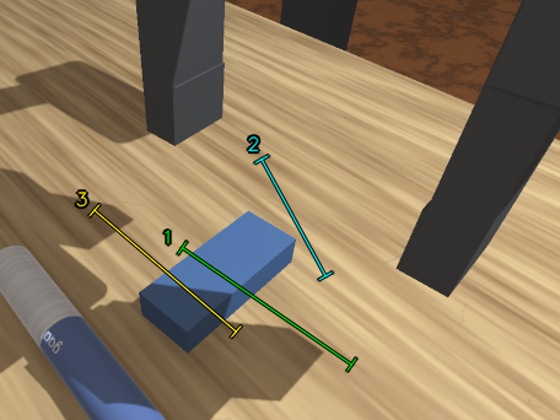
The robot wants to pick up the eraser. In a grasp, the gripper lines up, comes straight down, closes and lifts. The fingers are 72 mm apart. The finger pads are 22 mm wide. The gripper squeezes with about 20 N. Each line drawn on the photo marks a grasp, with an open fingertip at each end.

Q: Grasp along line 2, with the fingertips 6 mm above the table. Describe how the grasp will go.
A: A finger catches its edge, and pushes it aside.
